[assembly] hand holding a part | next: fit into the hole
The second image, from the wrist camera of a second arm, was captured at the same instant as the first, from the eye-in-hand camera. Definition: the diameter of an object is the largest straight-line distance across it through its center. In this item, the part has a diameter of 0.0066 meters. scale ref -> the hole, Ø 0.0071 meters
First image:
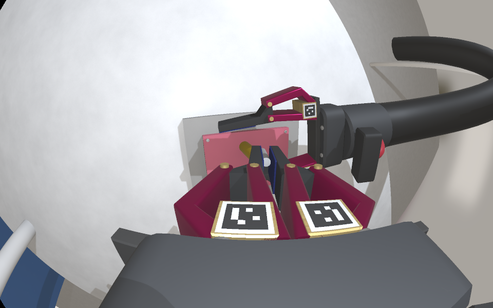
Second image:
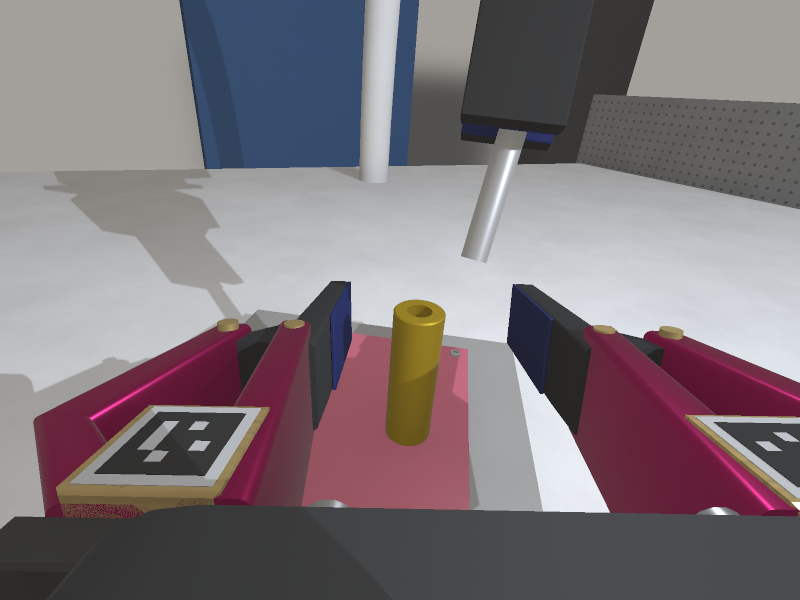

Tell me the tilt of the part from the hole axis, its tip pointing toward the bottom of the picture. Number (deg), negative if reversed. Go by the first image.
8

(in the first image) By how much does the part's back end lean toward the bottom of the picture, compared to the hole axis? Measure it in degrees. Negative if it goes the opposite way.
-8

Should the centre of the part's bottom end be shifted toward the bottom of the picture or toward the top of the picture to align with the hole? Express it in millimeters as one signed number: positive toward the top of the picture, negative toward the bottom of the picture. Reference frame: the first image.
-12

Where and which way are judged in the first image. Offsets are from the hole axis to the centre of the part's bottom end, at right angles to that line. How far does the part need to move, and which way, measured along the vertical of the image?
12 mm toward the bottom

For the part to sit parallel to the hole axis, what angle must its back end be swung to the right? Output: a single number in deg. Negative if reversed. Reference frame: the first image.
19

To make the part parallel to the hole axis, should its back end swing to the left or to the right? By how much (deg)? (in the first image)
Right, 19 degrees

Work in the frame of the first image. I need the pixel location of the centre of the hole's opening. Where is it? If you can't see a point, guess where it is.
(256, 157)

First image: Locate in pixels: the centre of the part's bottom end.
(262, 151)

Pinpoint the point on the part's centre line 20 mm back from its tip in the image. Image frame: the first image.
(263, 155)

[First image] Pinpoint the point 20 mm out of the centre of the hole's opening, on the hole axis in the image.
(263, 164)

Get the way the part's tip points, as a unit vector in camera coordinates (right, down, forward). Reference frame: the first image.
[0.01, -0.19, 0.98]

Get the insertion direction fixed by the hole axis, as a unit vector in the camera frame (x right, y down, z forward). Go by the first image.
[-0.33, -0.31, 0.89]

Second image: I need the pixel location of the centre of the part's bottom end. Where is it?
(473, 259)

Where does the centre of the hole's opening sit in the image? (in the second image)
(419, 311)

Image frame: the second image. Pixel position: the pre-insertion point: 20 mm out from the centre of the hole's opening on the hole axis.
(427, 241)

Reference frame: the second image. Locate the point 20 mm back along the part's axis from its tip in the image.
(497, 180)

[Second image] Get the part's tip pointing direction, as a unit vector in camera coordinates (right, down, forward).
[-0.26, 0.95, 0.16]

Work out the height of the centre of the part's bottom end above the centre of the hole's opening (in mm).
17 mm

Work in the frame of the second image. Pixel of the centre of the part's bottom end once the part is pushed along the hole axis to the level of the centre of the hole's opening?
(464, 316)

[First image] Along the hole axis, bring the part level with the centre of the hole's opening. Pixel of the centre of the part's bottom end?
(256, 146)

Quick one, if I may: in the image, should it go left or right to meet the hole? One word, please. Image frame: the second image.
left

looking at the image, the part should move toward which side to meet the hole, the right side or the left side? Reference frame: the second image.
the left side
